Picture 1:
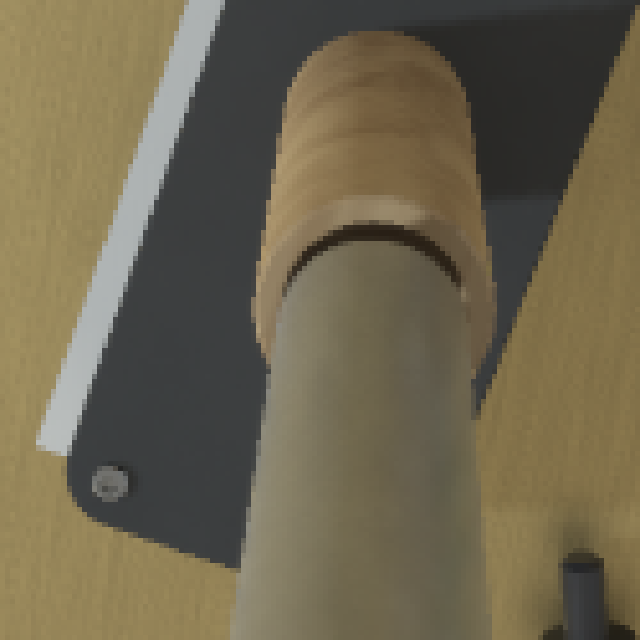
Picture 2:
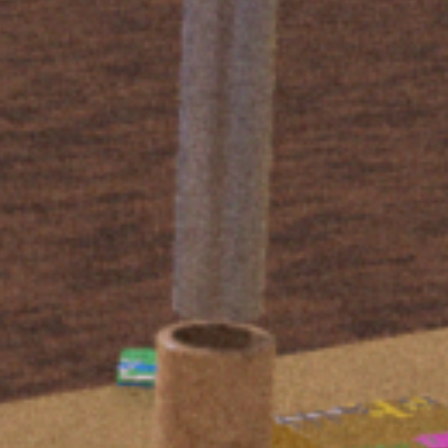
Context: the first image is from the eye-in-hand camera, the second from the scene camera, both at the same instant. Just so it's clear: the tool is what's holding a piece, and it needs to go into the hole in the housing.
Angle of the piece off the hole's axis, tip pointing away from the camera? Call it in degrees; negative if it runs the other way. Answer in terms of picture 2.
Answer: 0
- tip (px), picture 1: [372, 330]
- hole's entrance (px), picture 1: [374, 312]
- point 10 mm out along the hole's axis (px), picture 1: [373, 353]
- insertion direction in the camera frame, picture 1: [0.06, -0.21, 0.97]
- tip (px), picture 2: [217, 309]
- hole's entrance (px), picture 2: [216, 336]
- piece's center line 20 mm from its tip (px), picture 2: [222, 193]
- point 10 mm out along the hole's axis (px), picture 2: [219, 278]
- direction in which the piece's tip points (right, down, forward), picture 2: [-0.03, 0.99, 0.16]
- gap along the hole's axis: 4.6 mm
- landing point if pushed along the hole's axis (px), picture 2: [216, 336]
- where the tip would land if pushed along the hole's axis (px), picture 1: [372, 312]
